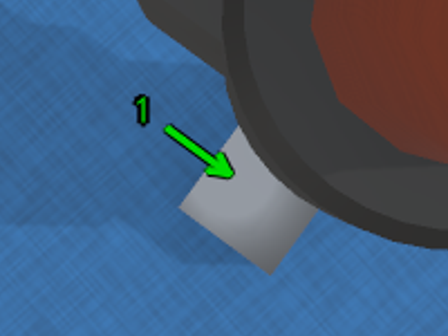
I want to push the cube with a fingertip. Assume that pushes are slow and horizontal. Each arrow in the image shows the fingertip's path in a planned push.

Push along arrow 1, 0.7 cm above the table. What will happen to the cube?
It slides along with almost no turn.
